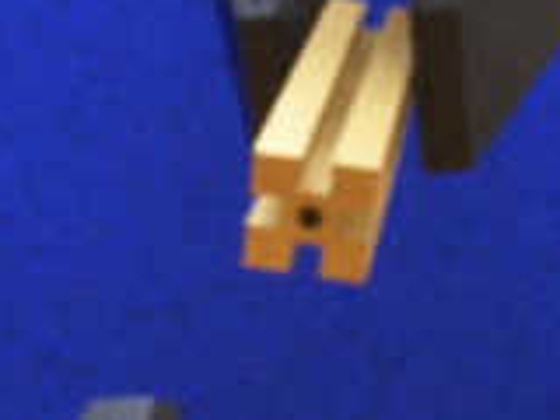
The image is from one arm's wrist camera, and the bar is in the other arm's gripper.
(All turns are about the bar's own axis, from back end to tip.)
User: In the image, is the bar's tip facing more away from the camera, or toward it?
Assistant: Toward
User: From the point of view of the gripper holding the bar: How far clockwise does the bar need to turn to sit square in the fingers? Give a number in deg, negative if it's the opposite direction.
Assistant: 12
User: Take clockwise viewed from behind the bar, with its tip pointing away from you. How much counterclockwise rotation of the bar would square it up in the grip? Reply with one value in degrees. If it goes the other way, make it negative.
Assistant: -12
